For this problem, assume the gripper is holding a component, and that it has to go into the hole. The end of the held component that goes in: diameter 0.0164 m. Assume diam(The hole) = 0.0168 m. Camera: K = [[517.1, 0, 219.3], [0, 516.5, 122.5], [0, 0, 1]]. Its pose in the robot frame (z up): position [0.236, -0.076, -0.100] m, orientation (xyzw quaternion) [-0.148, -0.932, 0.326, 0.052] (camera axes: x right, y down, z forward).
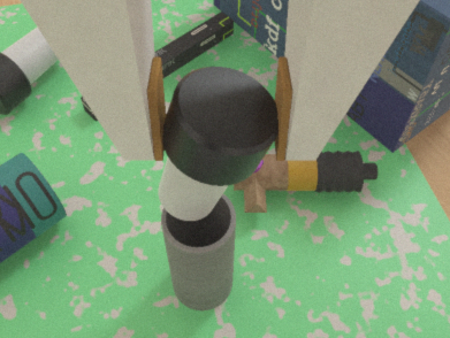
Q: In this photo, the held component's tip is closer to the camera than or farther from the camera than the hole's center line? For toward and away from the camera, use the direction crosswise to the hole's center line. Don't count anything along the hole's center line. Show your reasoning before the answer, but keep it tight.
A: Bottom at (187, 193), hole at (198, 216)
Gap along the axis ≈ 2.6 mm
Pushed straight in, it lands at (187, 199)
Its miss has a component of 18.8 px farther from the camera
Scale that way ≈ 3.41 px/mm
Offset = 18.8 / 3.41 = 5.5 mm
Answer: farther
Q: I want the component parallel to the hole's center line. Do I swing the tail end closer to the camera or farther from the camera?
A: farther
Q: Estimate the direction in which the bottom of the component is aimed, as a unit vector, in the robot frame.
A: [0.26, -0.10, -0.96]
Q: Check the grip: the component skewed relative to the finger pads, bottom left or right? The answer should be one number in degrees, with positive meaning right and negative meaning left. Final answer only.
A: -16
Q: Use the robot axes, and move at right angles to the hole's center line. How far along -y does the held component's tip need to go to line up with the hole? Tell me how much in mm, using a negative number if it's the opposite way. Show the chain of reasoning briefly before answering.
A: Move right ≈ 2.4 mm, along [-0.98, 0.21, 0.00]
Move farther from the camera ≈ -5.5 mm, along [-0.21, -0.98, 0.00]
y: 2.4 × 0.21 + -5.5 × -0.98 = 5.9 mm
Answer: -5.9
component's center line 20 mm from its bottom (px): (207, 151)
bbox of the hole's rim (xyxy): [165, 188, 231, 247]
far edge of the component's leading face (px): (185, 168)
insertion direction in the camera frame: [0.00, 0.62, 0.78]
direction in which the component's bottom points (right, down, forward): [-0.28, 0.58, 0.76]
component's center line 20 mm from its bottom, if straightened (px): (183, 148)
